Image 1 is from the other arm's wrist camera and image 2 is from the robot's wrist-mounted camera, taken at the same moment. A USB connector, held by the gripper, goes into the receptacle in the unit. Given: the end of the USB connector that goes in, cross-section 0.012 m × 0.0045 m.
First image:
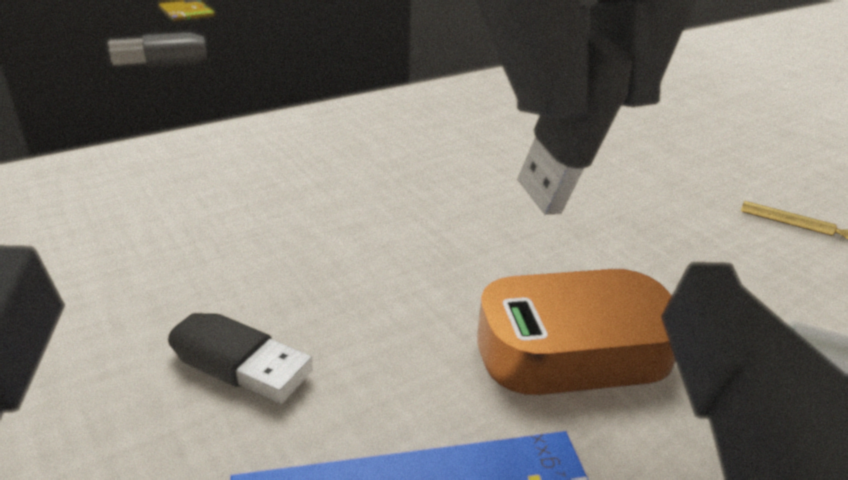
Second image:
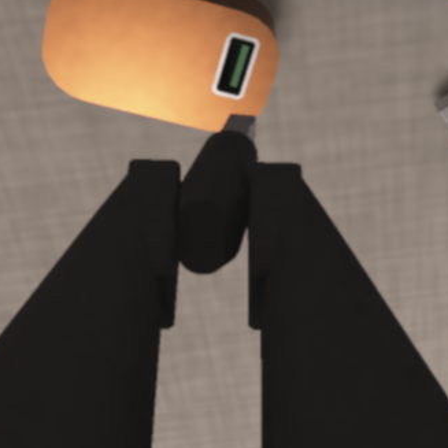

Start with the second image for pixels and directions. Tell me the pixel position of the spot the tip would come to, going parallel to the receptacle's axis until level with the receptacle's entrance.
[239, 69]
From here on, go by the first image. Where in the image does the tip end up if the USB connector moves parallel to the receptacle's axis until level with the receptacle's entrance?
[519, 317]
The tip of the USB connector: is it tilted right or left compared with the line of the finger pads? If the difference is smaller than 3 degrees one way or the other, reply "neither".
left
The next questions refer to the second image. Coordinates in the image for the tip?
[241, 147]
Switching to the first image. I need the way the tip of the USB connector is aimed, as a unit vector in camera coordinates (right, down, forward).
[-0.26, 0.75, 0.61]
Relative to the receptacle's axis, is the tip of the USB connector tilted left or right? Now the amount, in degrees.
left, 14 degrees
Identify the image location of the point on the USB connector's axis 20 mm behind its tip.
[577, 112]
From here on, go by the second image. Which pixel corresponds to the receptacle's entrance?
[235, 66]
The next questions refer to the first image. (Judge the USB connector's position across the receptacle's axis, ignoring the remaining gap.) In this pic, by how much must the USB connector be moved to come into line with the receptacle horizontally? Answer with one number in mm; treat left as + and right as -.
-1.0 mm
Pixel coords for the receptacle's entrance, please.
[524, 318]
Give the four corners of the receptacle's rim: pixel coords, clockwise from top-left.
[506, 301], [527, 300], [544, 335], [521, 337]
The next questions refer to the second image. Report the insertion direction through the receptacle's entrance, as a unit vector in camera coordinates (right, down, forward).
[-0.05, -0.51, 0.86]
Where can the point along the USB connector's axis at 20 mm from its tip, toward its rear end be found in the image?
[220, 195]
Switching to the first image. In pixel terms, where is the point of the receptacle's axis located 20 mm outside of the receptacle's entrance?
[535, 246]
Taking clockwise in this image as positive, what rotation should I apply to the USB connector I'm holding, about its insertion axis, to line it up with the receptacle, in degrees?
+14°
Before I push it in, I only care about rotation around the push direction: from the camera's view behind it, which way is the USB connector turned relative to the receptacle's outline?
Counterclockwise
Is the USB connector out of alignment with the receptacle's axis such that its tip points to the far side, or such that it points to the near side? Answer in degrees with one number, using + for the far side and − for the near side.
+2
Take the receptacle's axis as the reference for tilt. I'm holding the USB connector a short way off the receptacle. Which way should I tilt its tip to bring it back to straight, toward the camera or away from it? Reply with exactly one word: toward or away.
toward
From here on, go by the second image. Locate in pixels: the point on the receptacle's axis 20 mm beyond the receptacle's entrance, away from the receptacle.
[236, 111]
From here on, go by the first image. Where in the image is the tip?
[538, 197]
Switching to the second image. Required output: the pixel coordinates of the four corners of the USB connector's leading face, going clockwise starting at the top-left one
[229, 112], [256, 115], [252, 181], [227, 178]
